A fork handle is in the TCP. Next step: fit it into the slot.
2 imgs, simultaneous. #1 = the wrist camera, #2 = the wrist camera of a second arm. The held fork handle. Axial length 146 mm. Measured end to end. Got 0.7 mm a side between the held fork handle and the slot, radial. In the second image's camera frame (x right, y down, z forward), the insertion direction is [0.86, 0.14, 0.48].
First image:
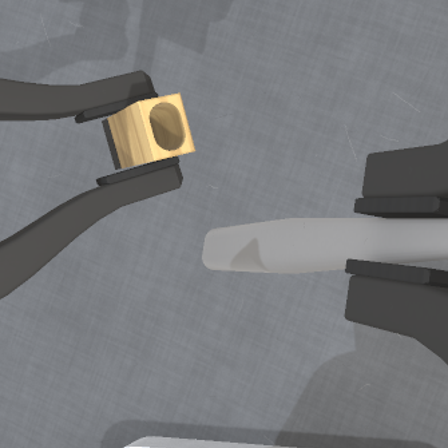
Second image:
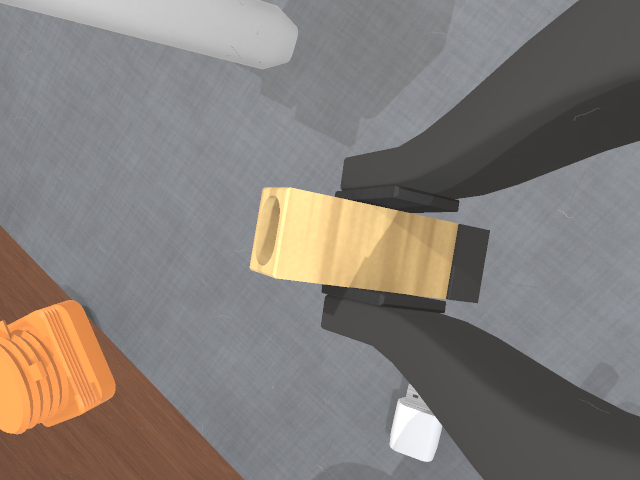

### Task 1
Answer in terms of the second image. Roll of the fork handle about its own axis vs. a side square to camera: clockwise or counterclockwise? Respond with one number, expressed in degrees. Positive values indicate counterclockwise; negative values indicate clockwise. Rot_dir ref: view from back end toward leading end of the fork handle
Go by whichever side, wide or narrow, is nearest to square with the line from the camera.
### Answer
-7
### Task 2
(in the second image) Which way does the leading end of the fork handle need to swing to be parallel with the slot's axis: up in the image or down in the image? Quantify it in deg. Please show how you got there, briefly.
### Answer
Leading end at (290, 44)
20 mm back along its center line: (172, 10)
If it were straight, that would be at (172, 2)
The difference has a component of 8.6 px down in the image
At about 6.94 px/mm, that's 8.6 / 6.94 = 1.2 mm
Its back end leans asin(1.2 / 20) = 3° that way, so its leading end points up in the image
So: 3 degrees down
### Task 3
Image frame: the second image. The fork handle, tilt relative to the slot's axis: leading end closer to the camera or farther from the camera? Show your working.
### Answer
If it were straight, the fork handle would be seen about 68° from end-on
It's seen about 65° from end-on
Its back end leans 68 - 65 = 3° closer to the camera, so its leading end points farther from the camera
So: farther
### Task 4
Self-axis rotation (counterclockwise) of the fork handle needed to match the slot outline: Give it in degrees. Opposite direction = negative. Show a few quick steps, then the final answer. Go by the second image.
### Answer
Across its leading end, its midline runs from (285, 62) to (295, 25)
Matched to the slot, that would run from (288, 62) to (292, 25)
So it's rolled about 26° clockwise
So: 26
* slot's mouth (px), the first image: (167, 126)
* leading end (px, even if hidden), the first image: (211, 249)
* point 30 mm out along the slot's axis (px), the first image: (207, 111)
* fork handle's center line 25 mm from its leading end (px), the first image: (243, 247)
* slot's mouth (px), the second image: (267, 230)
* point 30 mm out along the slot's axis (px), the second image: (71, 197)
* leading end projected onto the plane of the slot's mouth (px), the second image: (292, 44)
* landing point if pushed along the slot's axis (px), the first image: (211, 249)
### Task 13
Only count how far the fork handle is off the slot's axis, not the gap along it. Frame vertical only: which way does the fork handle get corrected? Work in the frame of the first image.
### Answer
Toward the top
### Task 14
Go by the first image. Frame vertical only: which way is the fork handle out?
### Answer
Toward the bottom
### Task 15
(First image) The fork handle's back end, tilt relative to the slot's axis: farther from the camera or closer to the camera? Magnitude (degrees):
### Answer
3 degrees closer
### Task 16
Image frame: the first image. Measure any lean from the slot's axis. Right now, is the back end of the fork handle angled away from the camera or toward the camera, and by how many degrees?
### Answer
Toward the camera, 3 degrees
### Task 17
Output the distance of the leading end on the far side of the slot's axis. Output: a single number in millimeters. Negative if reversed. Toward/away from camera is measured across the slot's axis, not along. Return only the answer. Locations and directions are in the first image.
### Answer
7.7
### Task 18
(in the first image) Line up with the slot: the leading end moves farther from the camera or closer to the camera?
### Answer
closer
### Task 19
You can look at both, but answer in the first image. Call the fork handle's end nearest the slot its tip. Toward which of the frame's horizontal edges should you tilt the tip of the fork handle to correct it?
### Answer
Toward the top edge
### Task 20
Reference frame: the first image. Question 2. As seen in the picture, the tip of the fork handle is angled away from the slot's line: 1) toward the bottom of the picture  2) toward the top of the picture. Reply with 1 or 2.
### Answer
1
